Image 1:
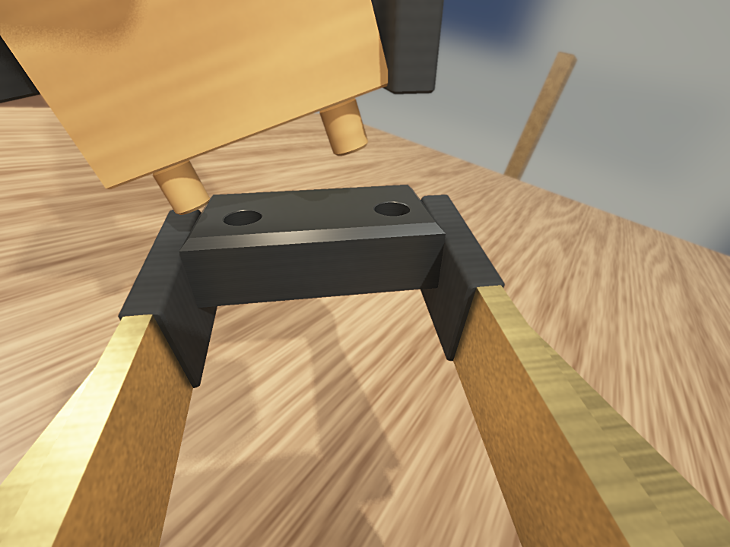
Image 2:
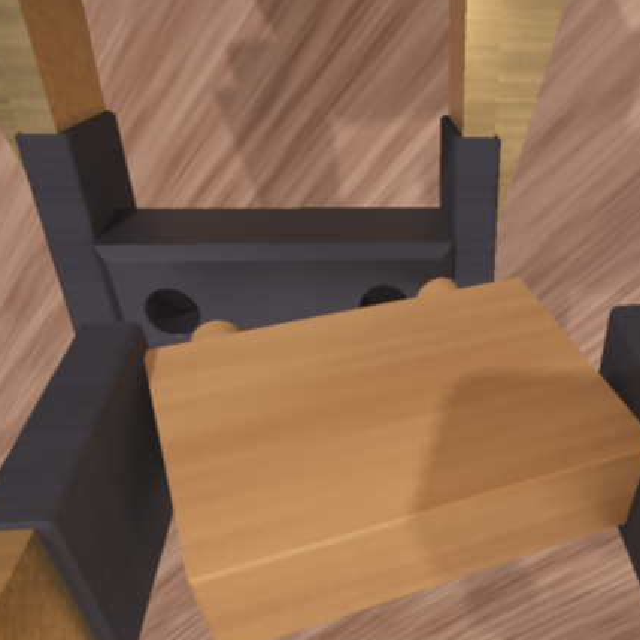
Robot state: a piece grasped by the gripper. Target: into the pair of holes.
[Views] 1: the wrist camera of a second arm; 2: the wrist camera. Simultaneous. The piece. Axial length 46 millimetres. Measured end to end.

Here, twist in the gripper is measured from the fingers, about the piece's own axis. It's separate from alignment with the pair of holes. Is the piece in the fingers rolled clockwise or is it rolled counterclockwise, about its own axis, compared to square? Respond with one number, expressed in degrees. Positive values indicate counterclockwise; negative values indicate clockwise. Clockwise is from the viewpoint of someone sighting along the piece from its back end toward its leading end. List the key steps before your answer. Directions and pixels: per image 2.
Across its leading end, its midline runs from (191, 344) to (456, 292)
Square in the fingers, that would run from (192, 346) to (456, 291)
So it's rolled about 1° clockwise
Final answer: -1
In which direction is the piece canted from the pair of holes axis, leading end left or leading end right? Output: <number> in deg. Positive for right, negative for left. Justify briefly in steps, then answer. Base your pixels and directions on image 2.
Leading end at (332, 317)
30 mm back along its center line: (399, 452)
If it were straight, that would be at (325, 445)
The difference has a component of 75.4 px right
At about 8.28 px/mm, that's 75.4 / 8.28 = 9.1 mm
Its back end leans asin(9.1 / 30) = 18° that way, so its leading end points left
Final answer: -18
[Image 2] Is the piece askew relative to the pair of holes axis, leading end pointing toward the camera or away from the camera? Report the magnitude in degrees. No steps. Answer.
toward, 2°
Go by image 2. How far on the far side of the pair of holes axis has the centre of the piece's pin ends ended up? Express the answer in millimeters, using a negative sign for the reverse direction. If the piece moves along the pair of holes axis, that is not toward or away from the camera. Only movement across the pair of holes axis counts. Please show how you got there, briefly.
Image 2: leading end at (332, 317), pair of holes at (280, 311)
Image 1: leading end at (272, 179), pair of holes at (318, 212)
Let g be the gap along the axis, d the offset away from image 2's camera, and s the offset to the right in image 2
s ≈ 7.9 mm
In image 2 it looks -0.7 mm out along the axis: 0.5 g + 0.86 d - 0.06 s = -0.7
In image 1 it looks 7.0 mm out along the axis: 0.92 g + 0.39 d + 0.07 s = 7.0
Solving: g = 9.4 mm, d = -5.8 mm
Final answer: -5.8
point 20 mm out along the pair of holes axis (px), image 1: (311, 116)
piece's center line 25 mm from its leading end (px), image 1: (208, 34)
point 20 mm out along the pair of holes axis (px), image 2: (269, 382)
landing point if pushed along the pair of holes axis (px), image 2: (333, 287)
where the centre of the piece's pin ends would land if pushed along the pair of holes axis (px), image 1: (278, 222)
